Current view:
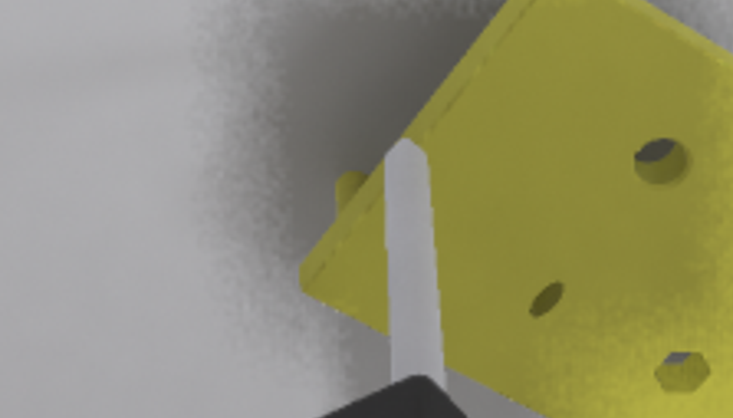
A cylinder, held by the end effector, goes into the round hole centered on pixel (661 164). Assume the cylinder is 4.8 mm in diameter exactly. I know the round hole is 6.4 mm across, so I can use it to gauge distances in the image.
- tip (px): (404, 142)
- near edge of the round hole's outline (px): (655, 142)
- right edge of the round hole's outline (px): (687, 156)
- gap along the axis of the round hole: 4 mm
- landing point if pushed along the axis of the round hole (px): (401, 121)
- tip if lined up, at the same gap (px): (672, 186)
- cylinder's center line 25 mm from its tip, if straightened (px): (435, 316)

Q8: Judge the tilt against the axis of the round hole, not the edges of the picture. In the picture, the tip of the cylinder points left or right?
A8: right

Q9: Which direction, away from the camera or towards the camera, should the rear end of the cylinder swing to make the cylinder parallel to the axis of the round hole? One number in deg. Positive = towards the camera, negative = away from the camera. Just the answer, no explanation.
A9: 4.5

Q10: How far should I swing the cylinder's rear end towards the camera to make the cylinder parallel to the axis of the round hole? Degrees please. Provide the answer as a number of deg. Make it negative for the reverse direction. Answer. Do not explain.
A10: 4.5

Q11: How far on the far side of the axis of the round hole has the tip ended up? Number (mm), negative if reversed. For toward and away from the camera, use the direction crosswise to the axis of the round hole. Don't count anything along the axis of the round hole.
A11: -16

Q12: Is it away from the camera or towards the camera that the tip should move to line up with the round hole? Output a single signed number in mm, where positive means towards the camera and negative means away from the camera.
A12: -16
